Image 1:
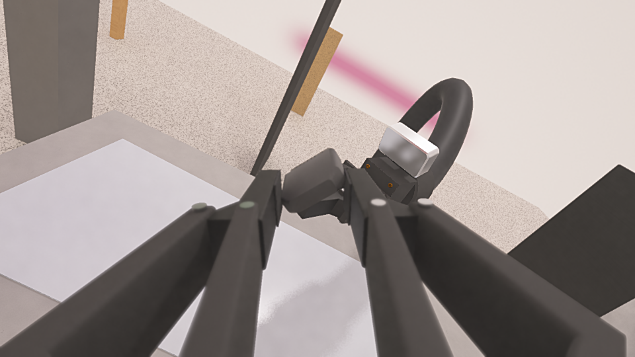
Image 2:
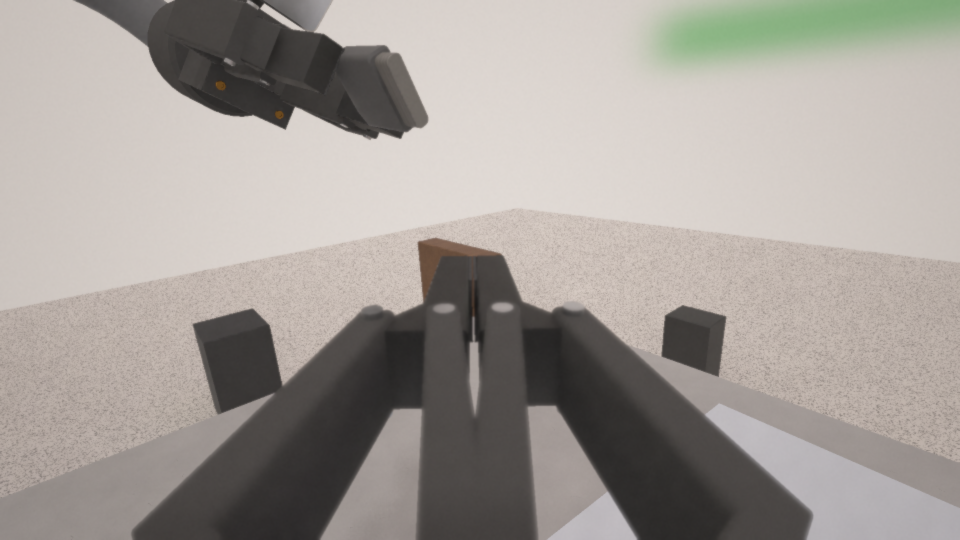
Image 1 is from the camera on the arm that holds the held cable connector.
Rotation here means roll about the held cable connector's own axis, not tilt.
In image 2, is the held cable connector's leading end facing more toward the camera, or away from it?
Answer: toward

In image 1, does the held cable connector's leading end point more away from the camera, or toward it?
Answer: away

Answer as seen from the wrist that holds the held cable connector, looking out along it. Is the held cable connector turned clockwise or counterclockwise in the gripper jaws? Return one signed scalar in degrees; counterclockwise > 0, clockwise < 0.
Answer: 31

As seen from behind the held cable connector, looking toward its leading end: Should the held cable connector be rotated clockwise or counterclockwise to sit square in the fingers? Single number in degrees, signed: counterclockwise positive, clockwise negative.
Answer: -31

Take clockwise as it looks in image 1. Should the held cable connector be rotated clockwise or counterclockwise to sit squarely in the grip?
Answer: clockwise
